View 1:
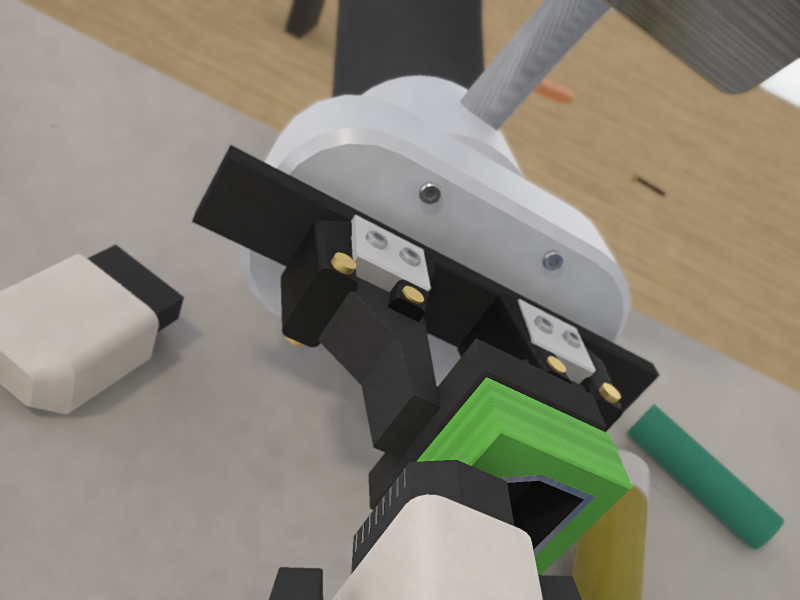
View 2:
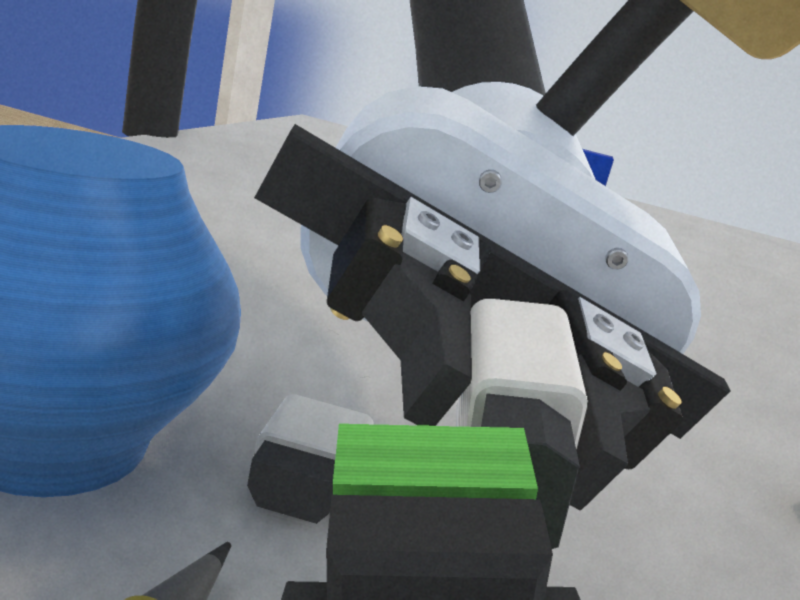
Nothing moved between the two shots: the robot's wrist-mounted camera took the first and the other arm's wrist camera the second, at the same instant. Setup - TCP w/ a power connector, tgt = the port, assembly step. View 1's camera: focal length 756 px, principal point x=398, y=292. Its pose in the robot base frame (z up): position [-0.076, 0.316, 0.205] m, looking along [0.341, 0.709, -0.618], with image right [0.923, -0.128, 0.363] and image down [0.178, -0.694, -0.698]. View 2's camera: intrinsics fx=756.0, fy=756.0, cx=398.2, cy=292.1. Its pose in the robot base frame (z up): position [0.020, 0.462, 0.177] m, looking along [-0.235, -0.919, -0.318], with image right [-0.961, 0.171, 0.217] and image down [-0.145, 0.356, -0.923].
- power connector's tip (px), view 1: x=421, y=515
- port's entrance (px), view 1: x=499, y=533
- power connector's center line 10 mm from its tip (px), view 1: x=423, y=571
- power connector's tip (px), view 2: x=523, y=504
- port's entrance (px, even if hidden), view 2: x=424, y=518
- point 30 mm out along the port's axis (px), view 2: x=419, y=395
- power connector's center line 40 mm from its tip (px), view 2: x=509, y=356
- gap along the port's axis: 2.9 mm
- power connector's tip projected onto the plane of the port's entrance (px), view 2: x=526, y=518
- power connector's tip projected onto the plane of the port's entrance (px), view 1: x=420, y=500
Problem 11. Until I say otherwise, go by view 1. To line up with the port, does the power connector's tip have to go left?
no
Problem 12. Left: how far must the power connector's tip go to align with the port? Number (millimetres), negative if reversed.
-11.1
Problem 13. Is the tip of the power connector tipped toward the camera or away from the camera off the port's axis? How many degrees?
away, 3°
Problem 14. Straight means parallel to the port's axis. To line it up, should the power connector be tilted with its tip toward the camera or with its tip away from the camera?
Tilt it 3° with its tip toward the camera.
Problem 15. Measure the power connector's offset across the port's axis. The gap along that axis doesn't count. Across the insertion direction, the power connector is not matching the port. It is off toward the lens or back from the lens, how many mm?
Toward the lens, 10.1 mm.
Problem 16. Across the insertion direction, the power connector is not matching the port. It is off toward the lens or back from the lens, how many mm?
Toward the lens, 10.1 mm.
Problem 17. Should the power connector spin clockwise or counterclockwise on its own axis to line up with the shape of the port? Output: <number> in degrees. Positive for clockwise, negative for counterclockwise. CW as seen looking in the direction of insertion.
+2
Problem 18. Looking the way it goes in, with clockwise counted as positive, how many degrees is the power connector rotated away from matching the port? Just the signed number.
-2
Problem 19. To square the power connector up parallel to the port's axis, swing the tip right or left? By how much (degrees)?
left, 3°
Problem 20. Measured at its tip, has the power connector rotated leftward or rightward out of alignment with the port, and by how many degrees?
Rightward, 3°
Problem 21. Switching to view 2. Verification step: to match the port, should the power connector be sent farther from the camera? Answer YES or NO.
NO
